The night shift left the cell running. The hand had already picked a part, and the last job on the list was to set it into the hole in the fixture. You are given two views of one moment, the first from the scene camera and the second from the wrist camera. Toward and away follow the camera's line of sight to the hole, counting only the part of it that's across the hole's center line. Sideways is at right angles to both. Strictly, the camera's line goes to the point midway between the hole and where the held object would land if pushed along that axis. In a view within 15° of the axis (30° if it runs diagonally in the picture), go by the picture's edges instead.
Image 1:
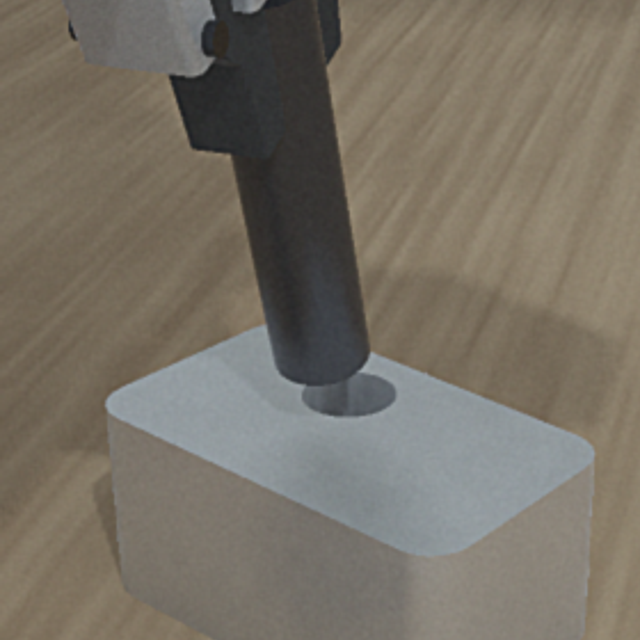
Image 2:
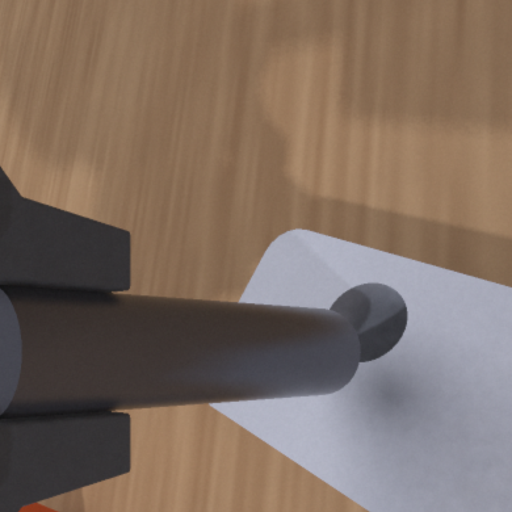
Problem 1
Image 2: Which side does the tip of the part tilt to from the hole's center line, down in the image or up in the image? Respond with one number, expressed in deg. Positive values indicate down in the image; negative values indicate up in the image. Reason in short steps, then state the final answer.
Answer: Tip at [318, 351]
50 mm back along its center line: [106, 351]
If it were straight, that would be at [120, 249]
The difference has a component of 92.5 px down in the image
At about 7.59 px/mm, that's 92.5 / 7.59 = 12.2 mm
Its rear end leans asin(12.2 / 50) = 14° that way, so its tip points up in the image
So: -14
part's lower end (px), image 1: [322, 353]
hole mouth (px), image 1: [349, 394]
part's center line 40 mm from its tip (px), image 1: [285, 152]
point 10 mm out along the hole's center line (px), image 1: [348, 342]
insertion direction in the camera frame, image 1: [-0.09, 0.89, 0.45]
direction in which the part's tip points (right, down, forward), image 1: [-0.03, 0.74, 0.67]
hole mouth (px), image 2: [363, 322]
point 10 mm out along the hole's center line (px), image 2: [337, 305]
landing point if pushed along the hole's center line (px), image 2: [352, 369]
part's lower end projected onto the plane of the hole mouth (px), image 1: [324, 419]

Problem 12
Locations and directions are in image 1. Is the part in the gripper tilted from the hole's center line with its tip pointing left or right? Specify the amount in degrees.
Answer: right, 6°

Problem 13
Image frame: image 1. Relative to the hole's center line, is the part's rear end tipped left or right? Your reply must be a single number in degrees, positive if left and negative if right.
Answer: 6
